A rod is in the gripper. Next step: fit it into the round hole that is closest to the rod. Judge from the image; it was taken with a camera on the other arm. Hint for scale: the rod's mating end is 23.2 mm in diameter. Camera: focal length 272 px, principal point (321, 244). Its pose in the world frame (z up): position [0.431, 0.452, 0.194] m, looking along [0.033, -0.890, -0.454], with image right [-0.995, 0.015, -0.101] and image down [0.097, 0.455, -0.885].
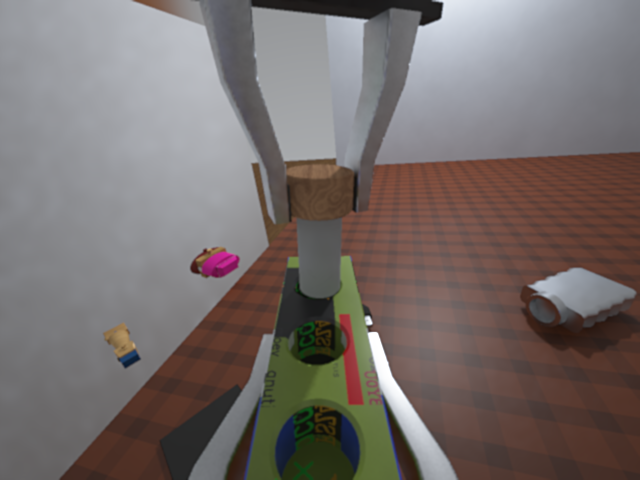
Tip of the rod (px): (320, 285)
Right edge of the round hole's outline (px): (339, 283)
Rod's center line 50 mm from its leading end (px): (319, 201)
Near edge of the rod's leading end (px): (320, 298)
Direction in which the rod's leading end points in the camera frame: [0.01, 0.90, 0.45]
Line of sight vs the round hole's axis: 55 degrees
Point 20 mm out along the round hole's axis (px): (316, 253)
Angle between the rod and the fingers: 0 degrees
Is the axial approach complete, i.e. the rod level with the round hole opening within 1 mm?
Yes
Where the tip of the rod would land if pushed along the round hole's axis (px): (320, 285)
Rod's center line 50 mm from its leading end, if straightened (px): (318, 201)
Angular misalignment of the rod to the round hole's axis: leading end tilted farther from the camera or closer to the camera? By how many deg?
0 degrees
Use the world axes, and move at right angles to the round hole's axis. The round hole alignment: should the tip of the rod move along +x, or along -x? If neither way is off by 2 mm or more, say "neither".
neither
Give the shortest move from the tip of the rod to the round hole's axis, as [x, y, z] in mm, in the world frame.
[1.4, -1.9, 0.1]
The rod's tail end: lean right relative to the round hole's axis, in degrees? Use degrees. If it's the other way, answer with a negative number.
0
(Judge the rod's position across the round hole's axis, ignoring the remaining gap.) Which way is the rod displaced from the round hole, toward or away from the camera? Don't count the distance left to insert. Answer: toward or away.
toward
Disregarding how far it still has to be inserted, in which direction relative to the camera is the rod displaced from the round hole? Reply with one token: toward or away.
toward
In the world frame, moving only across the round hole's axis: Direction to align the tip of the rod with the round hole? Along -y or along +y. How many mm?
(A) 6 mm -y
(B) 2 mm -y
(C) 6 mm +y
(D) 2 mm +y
B
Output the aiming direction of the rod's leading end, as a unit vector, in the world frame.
[0.10, 0.01, -1.00]
